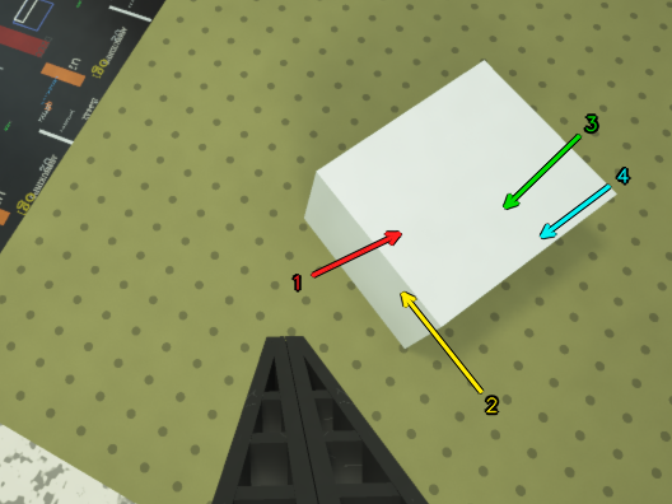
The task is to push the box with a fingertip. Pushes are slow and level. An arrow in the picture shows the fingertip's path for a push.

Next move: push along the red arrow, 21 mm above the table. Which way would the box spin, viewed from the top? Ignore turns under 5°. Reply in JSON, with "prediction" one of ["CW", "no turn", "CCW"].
{"prediction": "no turn"}
